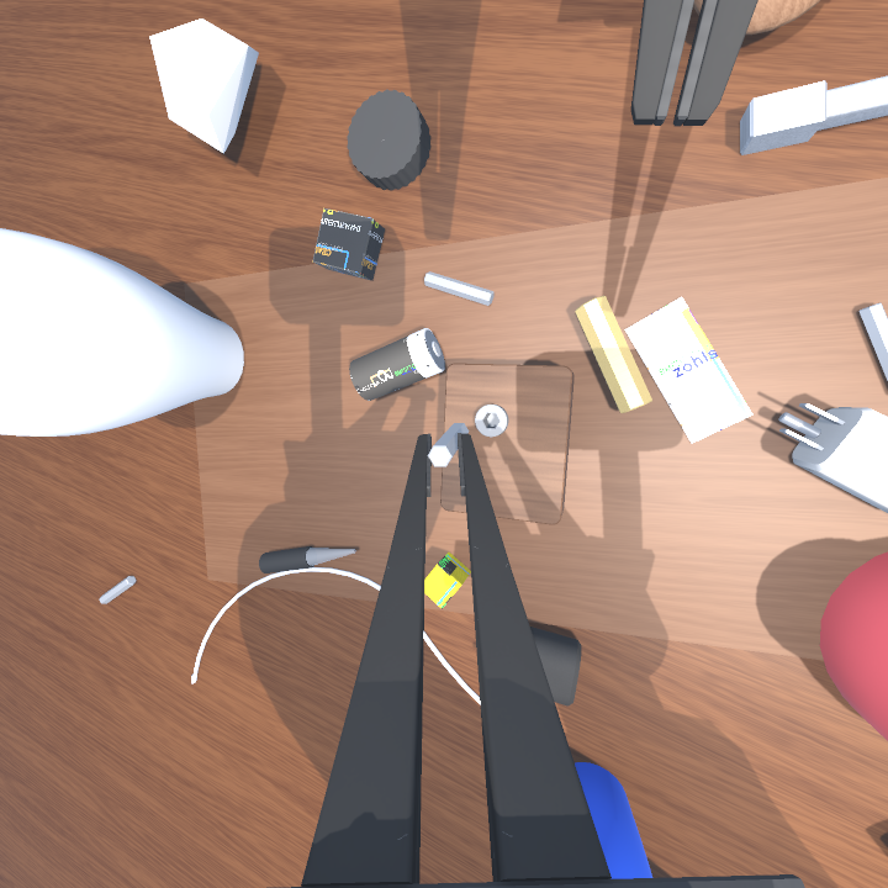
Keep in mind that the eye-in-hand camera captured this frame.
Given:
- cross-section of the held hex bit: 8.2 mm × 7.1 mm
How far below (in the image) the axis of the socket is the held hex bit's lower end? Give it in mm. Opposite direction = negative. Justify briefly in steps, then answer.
Tip at (459, 431), socket at (490, 420)
Gap along the axis ≈ 49.4 mm
Pushed straight in, it lands at (486, 424)
Its miss has a component of 3.9 px down in the image
Scale that way ≈ 1.92 px/mm
Offset = 3.9 / 1.92 = 2.0 mm
Answer: 2.0
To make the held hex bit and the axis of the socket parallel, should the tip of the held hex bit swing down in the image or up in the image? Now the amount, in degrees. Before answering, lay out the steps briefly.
Tip at (459, 431)
30 mm back along its center line: (445, 448)
If it were straight, that would be at (435, 436)
The difference has a component of 11.4 px down in the image
At about 2.84 px/mm, that's 11.4 / 2.84 = 4.0 mm
Its tail end leans asin(4.0 / 30) = 8° that way, so its tip points up in the image
Answer: down, 8°
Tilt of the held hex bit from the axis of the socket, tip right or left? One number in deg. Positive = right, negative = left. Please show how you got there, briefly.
Tip at (459, 431)
30 mm back along its center line: (445, 448)
If it were straight, that would be at (435, 436)
The difference has a component of 10.4 px right
At about 2.7 px/mm, that's 10.4 / 2.7 = 3.9 mm
Its tail end leans asin(3.9 / 30) = 7° that way, so its tip points left
Answer: -7
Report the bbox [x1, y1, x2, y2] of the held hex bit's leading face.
[451, 423, 467, 438]
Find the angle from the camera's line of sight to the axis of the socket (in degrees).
13°
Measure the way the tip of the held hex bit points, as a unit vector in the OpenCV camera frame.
[0.19, -0.23, 0.95]
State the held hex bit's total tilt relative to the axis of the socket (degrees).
11°
